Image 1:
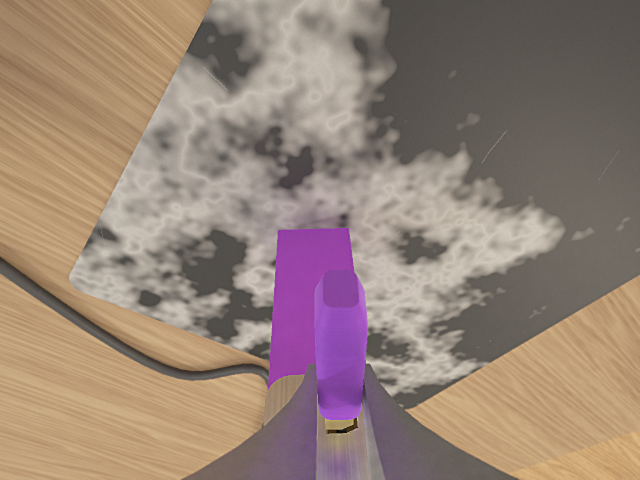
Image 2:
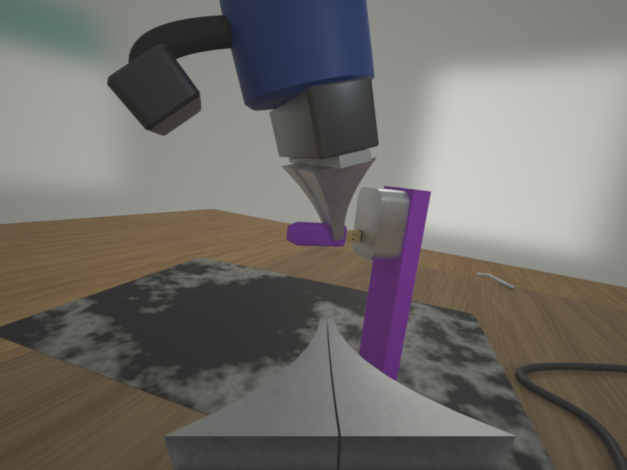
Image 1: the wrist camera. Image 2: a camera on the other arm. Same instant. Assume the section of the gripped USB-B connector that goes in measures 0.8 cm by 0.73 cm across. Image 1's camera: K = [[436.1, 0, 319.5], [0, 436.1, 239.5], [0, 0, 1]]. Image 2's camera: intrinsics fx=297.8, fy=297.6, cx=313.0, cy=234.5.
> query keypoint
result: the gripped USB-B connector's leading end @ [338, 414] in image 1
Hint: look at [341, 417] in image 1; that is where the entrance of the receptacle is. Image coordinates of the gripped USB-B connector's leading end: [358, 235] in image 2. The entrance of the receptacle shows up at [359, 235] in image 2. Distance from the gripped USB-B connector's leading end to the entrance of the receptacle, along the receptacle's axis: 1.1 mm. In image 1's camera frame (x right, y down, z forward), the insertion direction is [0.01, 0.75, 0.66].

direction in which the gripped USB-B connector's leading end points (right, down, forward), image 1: [0.02, 0.74, 0.67]
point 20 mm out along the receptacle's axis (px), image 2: [333, 234]
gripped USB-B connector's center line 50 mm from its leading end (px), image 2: [289, 233]
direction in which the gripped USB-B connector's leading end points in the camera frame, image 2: [0.93, 0.04, 0.37]
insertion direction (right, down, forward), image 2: [0.93, 0.03, 0.35]
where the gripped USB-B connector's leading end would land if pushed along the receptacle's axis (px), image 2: [359, 236]
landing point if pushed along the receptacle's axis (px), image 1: [338, 416]
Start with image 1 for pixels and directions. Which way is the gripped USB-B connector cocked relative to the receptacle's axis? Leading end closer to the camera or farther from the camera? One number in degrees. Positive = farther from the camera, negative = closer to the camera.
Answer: 1
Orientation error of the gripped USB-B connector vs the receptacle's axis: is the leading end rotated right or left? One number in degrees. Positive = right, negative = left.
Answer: 1
